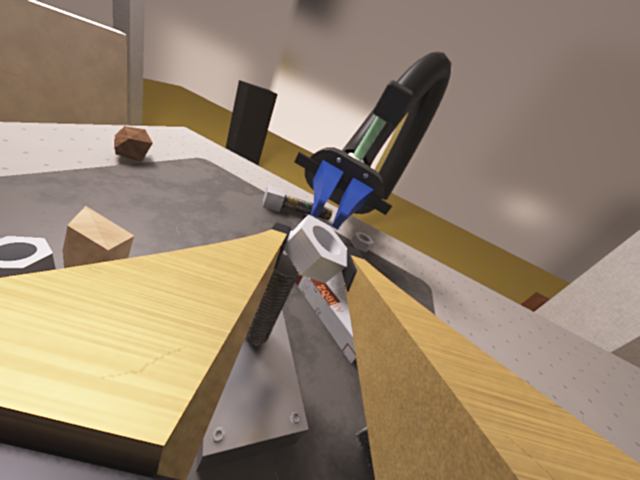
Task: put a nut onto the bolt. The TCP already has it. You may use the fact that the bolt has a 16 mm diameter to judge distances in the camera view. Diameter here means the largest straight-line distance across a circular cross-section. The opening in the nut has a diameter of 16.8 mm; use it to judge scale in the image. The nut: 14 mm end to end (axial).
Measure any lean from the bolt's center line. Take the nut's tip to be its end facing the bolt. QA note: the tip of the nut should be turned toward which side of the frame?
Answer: Right
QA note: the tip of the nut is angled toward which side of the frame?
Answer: Left
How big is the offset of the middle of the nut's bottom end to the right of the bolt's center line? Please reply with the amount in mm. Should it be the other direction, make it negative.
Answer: 8
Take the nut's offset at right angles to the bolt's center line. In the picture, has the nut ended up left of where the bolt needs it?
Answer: No
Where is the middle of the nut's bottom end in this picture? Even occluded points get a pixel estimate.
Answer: [307, 257]
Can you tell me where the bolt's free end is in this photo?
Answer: [286, 264]
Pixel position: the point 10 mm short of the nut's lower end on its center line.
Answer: [321, 244]
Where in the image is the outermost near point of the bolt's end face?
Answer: [281, 272]
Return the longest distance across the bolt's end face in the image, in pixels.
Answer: 30 px
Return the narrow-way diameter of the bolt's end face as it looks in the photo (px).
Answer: 19 px
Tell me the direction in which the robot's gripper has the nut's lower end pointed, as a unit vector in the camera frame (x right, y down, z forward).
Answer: [-0.65, 0.63, 0.43]
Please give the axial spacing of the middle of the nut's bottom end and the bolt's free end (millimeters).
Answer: 8 mm
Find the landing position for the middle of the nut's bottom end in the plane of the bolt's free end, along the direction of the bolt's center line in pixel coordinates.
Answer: [301, 269]
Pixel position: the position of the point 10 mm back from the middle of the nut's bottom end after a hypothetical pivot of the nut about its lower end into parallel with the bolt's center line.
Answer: [315, 240]
